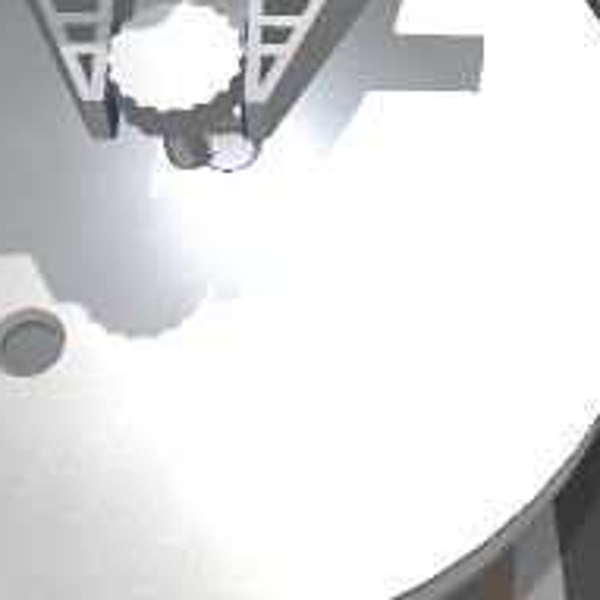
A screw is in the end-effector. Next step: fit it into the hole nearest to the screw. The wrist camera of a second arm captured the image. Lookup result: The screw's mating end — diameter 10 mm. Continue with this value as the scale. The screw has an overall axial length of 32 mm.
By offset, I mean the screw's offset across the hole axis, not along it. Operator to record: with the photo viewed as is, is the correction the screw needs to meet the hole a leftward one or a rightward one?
Rightward
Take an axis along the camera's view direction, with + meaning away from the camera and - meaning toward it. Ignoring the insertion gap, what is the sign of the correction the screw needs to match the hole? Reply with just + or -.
+
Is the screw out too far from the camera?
No
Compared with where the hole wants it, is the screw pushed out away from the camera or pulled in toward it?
Pulled in
